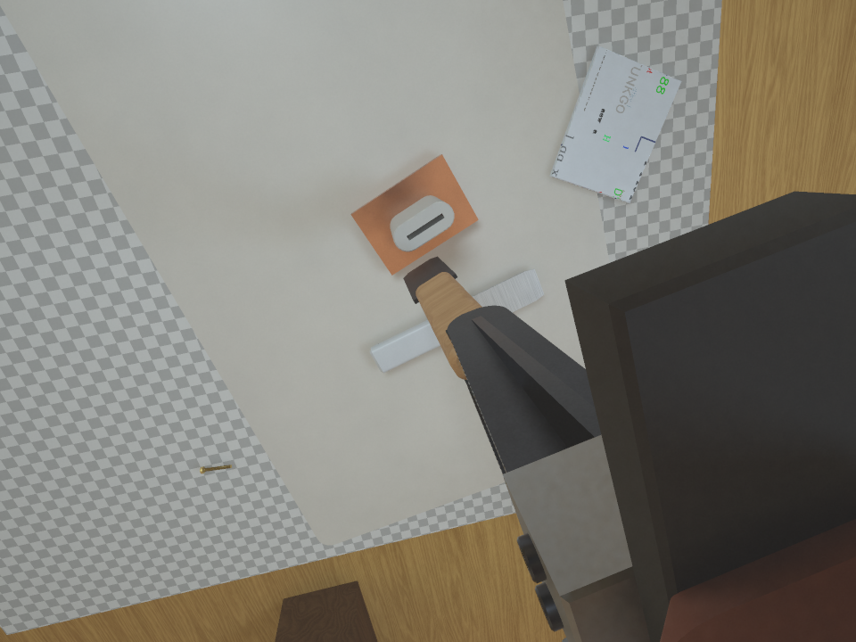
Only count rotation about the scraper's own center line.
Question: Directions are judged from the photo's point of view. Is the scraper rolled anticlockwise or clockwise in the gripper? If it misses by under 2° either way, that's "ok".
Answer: anticlockwise
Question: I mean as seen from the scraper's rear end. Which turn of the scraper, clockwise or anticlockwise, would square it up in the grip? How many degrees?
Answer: 12° clockwise
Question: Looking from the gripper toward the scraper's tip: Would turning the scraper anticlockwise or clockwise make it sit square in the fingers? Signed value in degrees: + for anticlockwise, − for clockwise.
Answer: -12
